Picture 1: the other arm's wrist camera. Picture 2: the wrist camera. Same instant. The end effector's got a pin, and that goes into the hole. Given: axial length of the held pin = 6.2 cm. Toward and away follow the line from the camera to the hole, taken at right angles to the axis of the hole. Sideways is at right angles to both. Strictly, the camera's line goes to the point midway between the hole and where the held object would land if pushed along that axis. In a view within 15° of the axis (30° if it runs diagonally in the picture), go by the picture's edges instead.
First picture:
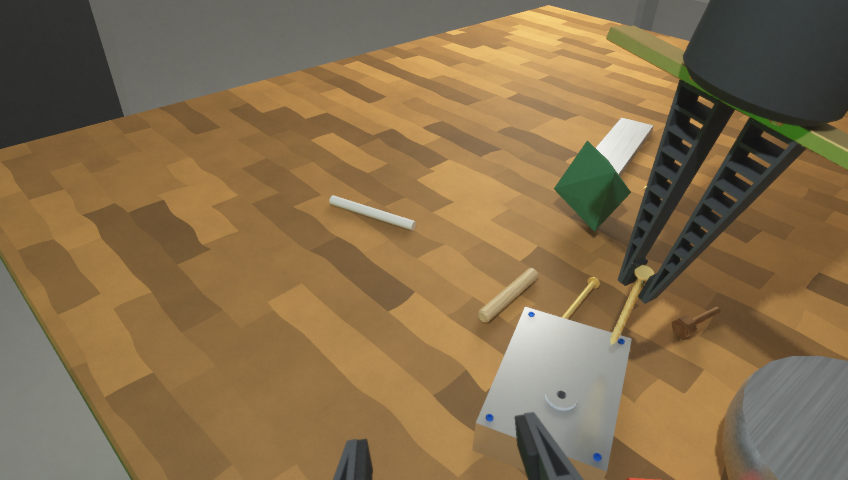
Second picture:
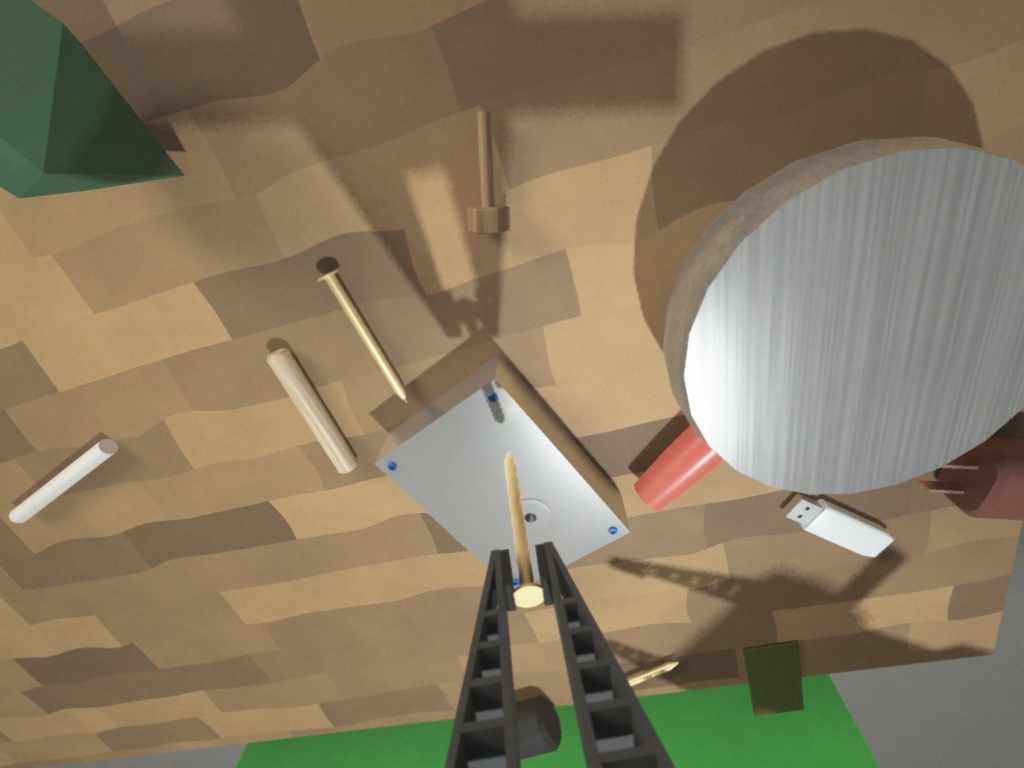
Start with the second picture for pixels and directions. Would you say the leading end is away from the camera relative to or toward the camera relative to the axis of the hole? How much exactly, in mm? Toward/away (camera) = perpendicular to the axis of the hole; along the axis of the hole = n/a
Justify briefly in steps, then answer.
The second picture: leading end at (508, 452), hole at (530, 517)
The first picture: leading end at (611, 344), hole at (561, 394)
Let g be the gap along the axis, d the offset away from the second picture's camera, and s the offset to the right in the second picture
s ≈ -10.3 mm
In the second picture it looks -23.6 mm out along the axis: 0.67 g + 0.74 d + 0.03 s = -23.6
In the first picture it looks 34.4 mm out along the axis: 0.65 g - 0.57 d - 0.5 s = 34.4
Solving: g = 9.7 mm, d = -40.3 mm
=> Toward, 40.3 mm

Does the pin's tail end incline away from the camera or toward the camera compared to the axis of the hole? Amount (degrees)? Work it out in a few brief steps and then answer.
Leading end at (508, 452)
50 mm back along its center line: (523, 561)
If it were straight, that would be at (498, 552)
The difference has a component of 9.5 px away from the camera
At about 2.55 px/mm, that's 9.5 / 2.55 = 3.7 mm
Its tail end leans asin(3.7 / 50) = 4° that way, so its leading end points toward the camera
=> Away, 4°

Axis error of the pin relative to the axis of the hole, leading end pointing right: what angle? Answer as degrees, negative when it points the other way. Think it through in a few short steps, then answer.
Leading end at (508, 452)
50 mm back along its center line: (523, 561)
If it were straight, that would be at (498, 552)
The difference has a component of 25.5 px right
At about 3.47 px/mm, that's 25.5 / 3.47 = 7.3 mm
Its tail end leans asin(7.3 / 50) = 8° that way, so its leading end points left
=> -8
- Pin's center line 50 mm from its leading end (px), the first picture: (637, 287)
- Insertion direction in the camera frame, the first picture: [-0.03, 0.81, 0.59]
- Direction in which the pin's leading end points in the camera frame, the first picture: [-0.03, 0.70, 0.71]
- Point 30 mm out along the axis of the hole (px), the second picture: (529, 573)
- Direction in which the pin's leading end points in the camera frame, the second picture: [-0.10, -0.52, 0.85]
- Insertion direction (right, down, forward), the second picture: [0.05, -0.45, 0.89]
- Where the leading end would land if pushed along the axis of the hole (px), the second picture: (509, 437)
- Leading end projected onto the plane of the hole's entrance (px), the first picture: (607, 356)

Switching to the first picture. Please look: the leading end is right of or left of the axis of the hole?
Right

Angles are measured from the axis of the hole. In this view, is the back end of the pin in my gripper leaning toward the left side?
No

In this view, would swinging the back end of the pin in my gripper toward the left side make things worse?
No
